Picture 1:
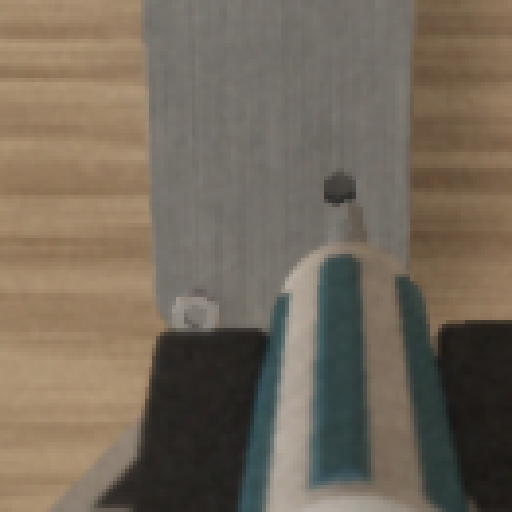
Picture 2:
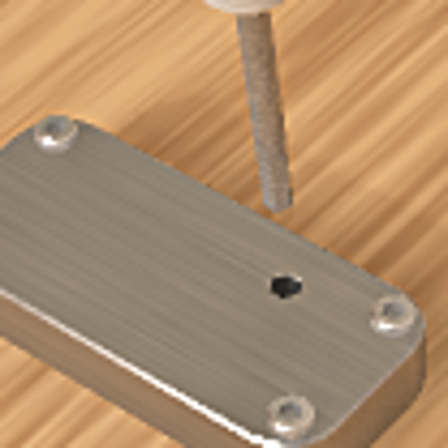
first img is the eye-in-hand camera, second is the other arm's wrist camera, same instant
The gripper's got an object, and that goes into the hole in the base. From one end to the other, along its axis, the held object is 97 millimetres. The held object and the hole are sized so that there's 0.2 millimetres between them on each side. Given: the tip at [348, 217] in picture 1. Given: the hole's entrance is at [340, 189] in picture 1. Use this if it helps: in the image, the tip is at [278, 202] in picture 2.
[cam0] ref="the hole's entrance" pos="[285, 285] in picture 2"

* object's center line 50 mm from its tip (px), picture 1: [351, 353]
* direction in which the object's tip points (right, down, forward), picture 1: [0.00, -0.36, 0.93]
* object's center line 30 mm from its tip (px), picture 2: [254, 26]
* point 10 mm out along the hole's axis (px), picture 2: [281, 232]
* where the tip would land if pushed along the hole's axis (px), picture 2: [285, 285]
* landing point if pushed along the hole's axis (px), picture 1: [340, 189]
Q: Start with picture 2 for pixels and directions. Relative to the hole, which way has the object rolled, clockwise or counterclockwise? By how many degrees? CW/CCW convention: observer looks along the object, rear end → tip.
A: Unclear from this view: somewhere between 8 degrees clockwise and 20 degrees counterclockwise. I'd look again from closer, or from another side.
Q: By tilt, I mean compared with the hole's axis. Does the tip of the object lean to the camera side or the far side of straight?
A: It leans to the far side, by 2°.
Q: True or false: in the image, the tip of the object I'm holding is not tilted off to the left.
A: True
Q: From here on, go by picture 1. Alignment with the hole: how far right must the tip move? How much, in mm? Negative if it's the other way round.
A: 0
